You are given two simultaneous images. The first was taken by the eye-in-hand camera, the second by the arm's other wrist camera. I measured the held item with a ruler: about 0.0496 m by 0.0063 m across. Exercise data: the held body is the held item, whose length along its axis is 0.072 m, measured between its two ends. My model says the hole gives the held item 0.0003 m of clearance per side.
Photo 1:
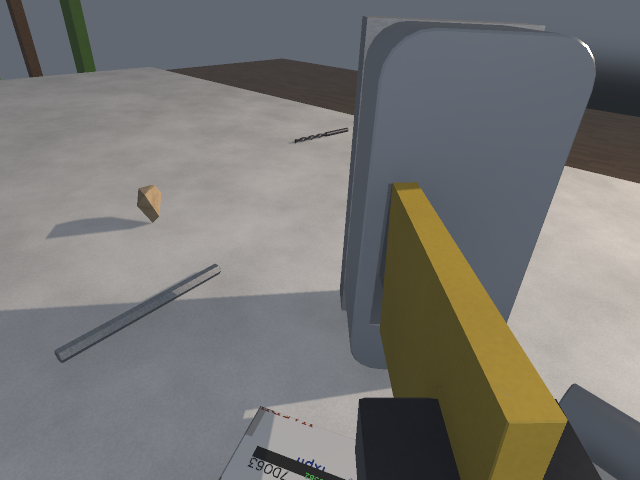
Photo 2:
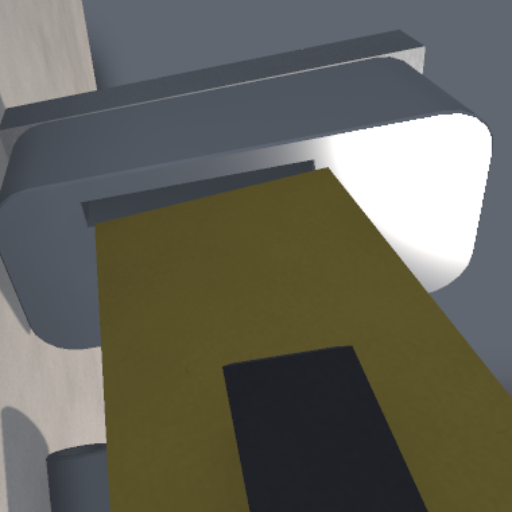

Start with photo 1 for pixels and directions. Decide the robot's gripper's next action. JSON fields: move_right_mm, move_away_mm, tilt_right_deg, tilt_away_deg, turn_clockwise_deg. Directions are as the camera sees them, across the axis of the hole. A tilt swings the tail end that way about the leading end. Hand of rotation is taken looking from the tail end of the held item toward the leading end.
{"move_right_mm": -1.6, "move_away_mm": 2.0, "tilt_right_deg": -1, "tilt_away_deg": 3, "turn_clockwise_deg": 2}

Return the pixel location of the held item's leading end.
[396, 263]

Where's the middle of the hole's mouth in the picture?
[390, 262]

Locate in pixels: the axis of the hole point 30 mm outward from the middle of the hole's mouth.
[410, 333]

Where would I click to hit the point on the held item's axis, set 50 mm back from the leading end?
[445, 409]

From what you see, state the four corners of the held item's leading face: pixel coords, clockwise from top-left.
[392, 182], [416, 181], [399, 329], [379, 329]

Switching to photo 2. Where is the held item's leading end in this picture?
[211, 207]

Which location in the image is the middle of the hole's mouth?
[197, 195]

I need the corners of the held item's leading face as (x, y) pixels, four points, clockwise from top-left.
[94, 223], [327, 166], [328, 191], [102, 246]

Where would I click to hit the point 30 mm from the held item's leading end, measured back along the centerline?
[250, 309]

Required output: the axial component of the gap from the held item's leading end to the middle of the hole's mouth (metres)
0.0042 m

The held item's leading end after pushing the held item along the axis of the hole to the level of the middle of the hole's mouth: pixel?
[208, 196]

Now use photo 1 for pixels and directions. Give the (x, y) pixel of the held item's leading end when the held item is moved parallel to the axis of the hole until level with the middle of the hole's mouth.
[393, 255]
